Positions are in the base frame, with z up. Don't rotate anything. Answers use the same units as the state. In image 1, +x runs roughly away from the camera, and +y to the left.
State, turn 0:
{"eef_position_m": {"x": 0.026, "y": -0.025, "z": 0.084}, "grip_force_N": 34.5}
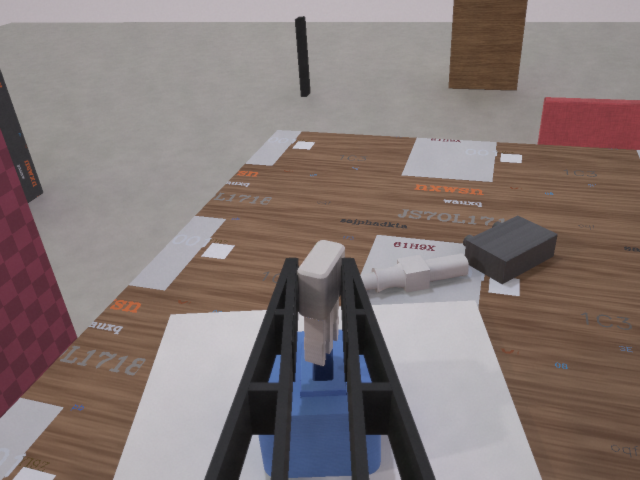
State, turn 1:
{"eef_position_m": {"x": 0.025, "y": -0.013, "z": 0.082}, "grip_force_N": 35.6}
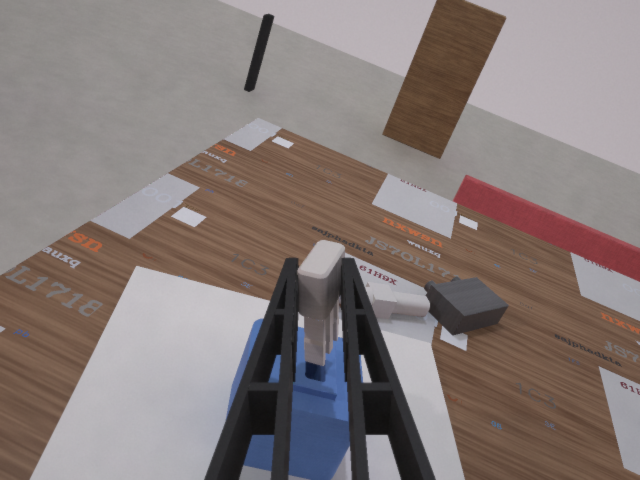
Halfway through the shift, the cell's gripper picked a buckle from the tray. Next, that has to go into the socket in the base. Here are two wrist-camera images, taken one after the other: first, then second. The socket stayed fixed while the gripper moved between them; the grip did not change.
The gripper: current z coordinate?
0.082 m
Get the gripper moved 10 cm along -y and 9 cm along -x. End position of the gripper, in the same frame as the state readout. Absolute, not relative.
{"x": -0.065, "y": -0.113, "z": 0.082}
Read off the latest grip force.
35.6 N
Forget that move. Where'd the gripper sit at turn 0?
{"x": 0.026, "y": -0.025, "z": 0.084}
